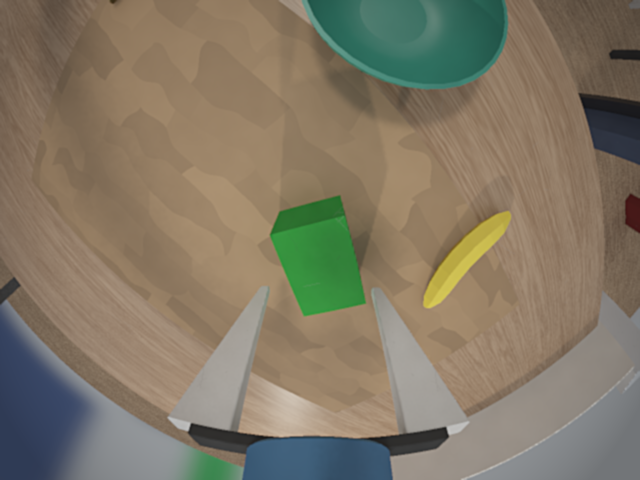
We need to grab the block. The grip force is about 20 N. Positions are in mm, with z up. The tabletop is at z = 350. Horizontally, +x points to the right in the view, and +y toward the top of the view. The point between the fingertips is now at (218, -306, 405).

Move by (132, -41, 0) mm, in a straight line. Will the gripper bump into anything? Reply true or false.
false

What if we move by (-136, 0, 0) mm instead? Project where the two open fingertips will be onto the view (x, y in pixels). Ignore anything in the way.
(123, 279) and (190, 285)

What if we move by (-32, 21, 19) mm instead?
(212, 279) and (326, 283)

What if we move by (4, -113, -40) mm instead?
(290, 347) and (357, 348)

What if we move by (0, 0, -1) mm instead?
(269, 287) and (371, 289)

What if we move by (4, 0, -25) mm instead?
(279, 269) and (371, 270)

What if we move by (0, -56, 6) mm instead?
(276, 346) and (364, 347)

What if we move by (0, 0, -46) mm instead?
(278, 255) and (363, 257)
